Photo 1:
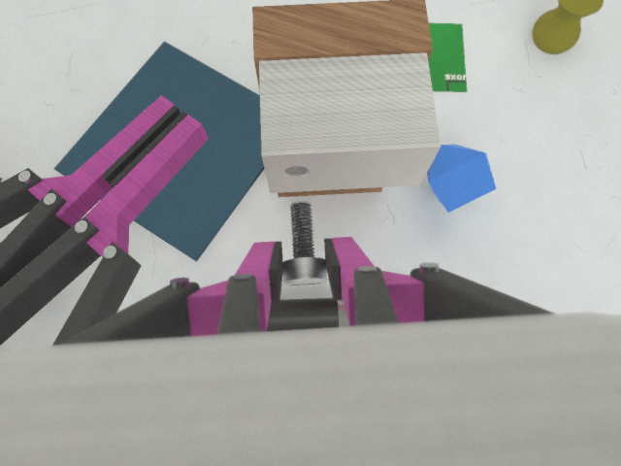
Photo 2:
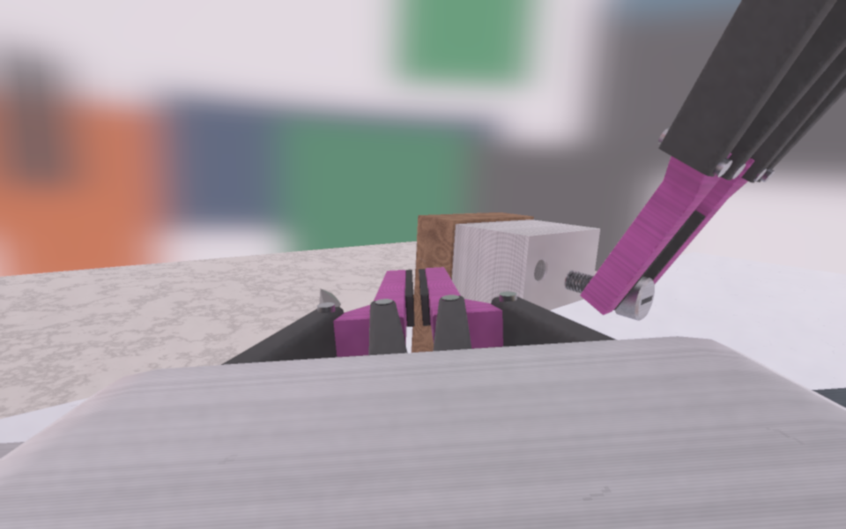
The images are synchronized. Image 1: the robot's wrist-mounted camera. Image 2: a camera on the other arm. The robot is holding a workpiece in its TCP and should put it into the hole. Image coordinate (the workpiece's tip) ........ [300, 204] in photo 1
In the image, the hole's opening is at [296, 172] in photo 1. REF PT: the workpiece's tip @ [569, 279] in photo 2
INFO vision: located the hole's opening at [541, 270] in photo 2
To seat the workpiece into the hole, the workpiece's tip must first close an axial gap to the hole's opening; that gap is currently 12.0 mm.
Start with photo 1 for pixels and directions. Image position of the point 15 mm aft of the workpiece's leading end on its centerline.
[303, 244]
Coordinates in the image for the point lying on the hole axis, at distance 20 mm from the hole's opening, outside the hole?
[299, 224]
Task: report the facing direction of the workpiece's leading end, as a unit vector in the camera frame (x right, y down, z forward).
[-0.06, -0.97, 0.25]
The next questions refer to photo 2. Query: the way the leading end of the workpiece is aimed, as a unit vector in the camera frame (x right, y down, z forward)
[-0.70, -0.22, 0.68]
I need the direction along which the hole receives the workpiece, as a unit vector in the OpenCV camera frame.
[-0.69, -0.18, 0.70]
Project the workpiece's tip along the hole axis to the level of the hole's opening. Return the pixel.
[541, 273]
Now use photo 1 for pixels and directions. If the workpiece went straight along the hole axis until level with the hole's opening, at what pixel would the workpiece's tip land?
[299, 173]
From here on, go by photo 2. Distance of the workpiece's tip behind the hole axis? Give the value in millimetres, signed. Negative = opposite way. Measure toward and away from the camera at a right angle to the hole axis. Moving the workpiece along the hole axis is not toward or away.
1.1
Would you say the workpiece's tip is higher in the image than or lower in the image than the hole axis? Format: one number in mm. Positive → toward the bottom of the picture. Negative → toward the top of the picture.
1.1
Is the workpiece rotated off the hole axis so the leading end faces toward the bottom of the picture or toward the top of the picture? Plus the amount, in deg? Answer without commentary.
2° up
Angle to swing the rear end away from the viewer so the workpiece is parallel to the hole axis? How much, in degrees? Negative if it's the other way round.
-1
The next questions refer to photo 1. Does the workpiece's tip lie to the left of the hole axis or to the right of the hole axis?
right
